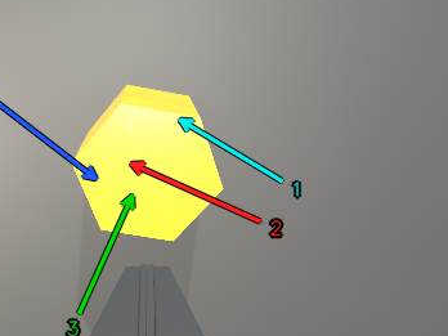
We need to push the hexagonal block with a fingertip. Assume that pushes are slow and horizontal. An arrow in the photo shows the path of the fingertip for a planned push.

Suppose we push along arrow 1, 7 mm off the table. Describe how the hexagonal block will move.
It slides, and turns counterclockwise by about 30° (seen from above).
